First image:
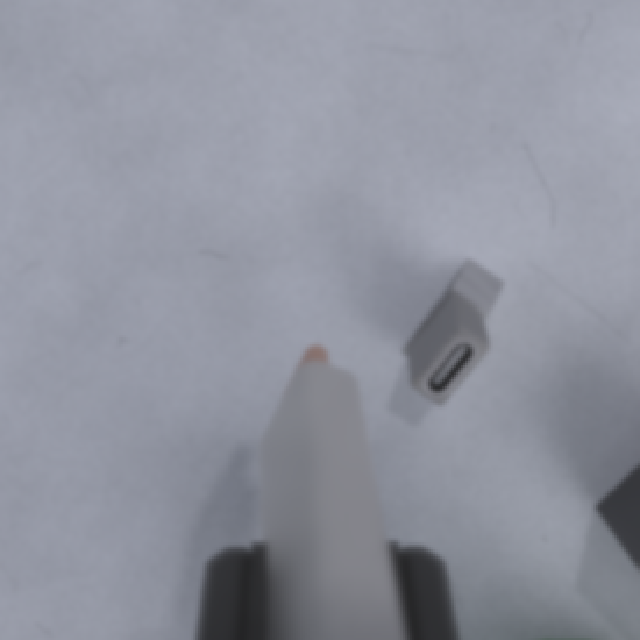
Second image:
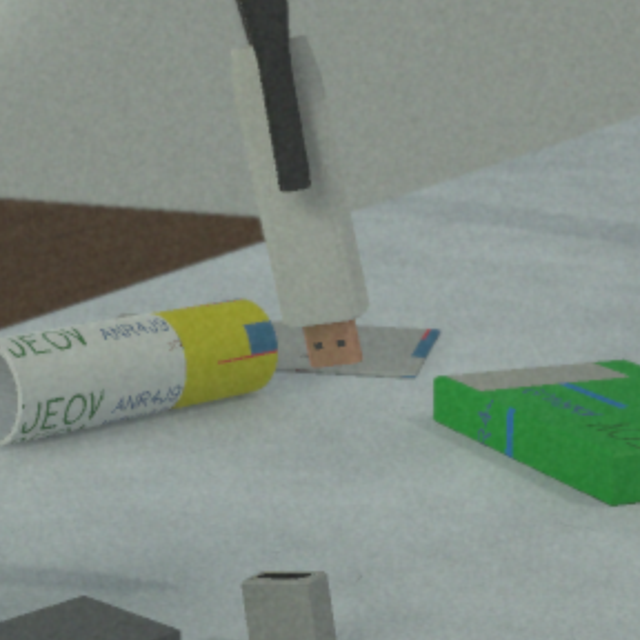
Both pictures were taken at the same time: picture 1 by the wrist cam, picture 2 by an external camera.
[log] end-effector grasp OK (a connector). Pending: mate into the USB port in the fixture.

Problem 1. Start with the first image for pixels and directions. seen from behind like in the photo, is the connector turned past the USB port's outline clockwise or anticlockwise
anticlockwise
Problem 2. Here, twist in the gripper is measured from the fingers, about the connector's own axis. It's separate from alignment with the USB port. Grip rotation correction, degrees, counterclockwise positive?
+25°
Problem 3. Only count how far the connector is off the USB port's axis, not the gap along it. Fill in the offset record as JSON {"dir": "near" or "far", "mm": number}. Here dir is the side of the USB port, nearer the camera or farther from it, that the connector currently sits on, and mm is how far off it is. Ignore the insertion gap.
{"dir": "near", "mm": 13}
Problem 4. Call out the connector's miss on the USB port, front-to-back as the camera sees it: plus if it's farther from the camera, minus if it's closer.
-13 mm
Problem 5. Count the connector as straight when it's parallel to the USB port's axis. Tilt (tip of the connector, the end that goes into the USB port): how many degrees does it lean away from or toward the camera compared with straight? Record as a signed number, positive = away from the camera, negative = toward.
-5°
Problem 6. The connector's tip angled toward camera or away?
toward
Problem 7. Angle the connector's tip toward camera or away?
away
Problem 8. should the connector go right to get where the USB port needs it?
yes
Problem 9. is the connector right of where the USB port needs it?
no
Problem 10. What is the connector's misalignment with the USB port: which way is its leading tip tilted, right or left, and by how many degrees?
Left, 6 degrees
